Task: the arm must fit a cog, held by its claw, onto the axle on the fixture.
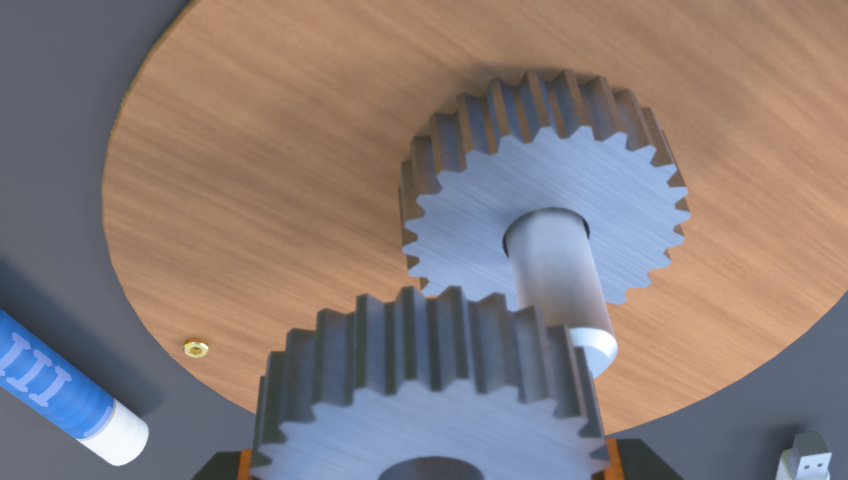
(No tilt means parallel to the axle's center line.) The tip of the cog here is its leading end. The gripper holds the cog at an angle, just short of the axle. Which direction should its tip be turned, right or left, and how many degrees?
Left, 1.8 degrees
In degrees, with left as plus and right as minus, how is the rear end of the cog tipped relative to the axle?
+1.8°
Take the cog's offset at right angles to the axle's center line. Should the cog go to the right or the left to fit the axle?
It should go to the right.
